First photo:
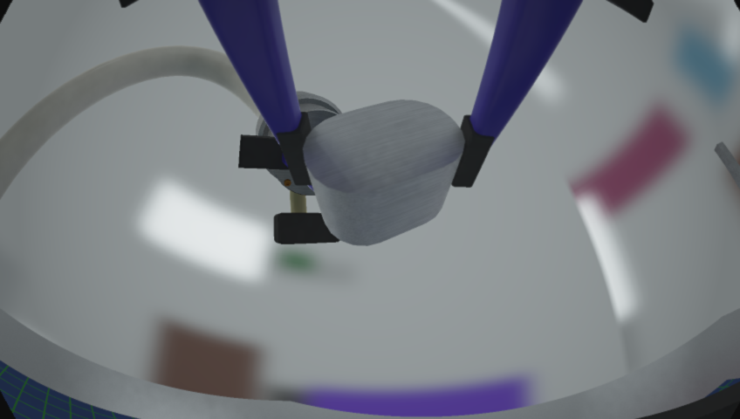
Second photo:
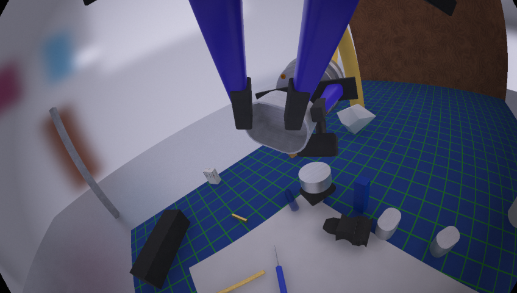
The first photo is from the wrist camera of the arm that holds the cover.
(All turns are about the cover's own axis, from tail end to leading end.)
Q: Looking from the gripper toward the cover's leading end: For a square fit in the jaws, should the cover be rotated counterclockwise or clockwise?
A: clockwise
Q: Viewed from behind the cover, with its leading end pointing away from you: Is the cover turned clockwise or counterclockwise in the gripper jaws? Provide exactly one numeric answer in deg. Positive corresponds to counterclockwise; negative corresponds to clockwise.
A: 25
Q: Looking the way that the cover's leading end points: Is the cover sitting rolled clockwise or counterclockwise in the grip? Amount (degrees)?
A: 25° counterclockwise
